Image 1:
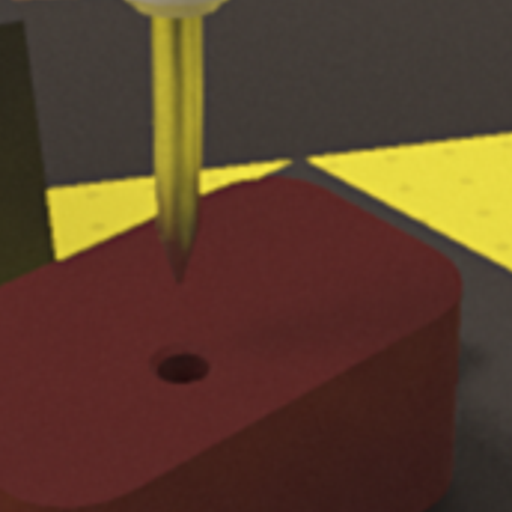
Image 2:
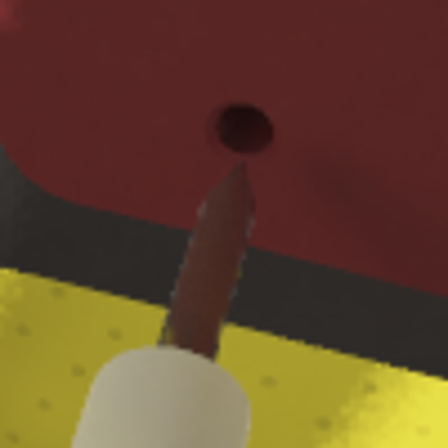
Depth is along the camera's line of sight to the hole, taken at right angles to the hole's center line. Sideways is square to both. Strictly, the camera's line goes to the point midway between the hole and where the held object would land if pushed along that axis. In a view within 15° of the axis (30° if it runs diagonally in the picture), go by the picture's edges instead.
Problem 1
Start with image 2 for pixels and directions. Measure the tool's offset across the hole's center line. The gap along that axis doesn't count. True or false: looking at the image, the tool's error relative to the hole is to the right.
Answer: True

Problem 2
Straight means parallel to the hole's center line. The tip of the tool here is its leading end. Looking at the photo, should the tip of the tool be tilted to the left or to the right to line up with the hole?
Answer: To the right.

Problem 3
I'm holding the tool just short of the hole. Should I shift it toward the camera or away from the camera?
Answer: I should shift it away from the camera.

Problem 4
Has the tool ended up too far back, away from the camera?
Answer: No

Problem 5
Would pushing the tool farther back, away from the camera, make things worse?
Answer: No
